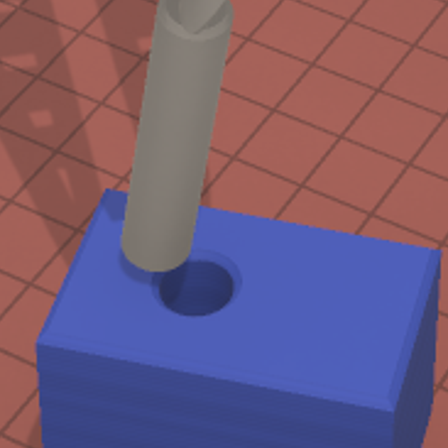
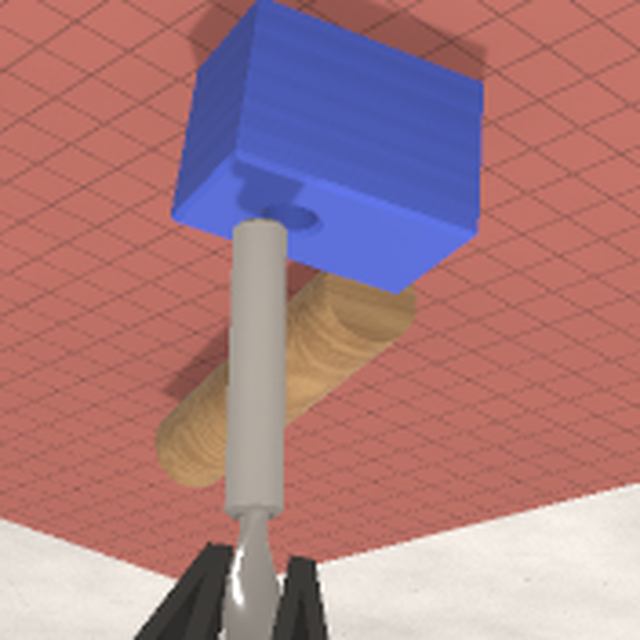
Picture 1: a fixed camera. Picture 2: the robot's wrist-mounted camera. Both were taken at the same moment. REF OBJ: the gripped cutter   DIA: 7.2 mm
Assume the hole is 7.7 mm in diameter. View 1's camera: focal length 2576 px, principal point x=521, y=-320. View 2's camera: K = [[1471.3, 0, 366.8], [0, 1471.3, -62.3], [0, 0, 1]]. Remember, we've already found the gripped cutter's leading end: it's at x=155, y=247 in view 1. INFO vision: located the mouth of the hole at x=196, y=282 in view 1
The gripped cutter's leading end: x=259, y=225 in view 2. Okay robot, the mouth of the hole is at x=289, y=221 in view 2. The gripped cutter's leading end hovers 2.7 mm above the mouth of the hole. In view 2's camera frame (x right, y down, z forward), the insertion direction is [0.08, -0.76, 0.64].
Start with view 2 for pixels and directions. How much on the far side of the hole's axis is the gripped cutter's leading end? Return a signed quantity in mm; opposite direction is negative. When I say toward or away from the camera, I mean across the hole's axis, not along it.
-2.9

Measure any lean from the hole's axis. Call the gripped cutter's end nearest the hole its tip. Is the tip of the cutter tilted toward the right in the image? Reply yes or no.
no

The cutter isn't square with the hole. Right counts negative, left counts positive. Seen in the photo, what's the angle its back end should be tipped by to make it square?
6.5°

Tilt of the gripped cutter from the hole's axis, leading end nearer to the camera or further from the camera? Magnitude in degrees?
nearer, 7.4°

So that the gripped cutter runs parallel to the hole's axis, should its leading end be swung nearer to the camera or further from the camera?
further
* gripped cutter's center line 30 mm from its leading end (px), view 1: x=187, y=56
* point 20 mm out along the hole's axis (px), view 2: x=271, y=358
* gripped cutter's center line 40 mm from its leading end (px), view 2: x=253, y=540
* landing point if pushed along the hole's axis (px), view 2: x=262, y=207
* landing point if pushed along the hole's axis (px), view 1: x=156, y=265

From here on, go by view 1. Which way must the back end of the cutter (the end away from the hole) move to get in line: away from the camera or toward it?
Away from the camera

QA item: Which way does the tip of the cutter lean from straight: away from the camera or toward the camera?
The tip leans 7.0° away from the camera.
